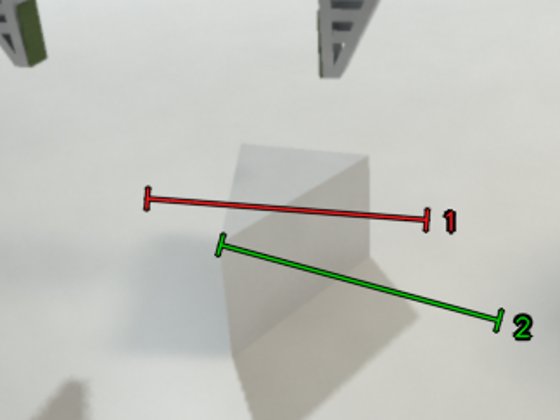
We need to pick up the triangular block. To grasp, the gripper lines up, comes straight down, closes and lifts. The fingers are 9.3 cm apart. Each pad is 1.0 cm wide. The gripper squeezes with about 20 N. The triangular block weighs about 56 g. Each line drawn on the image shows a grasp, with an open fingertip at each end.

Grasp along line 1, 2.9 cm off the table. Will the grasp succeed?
Yes
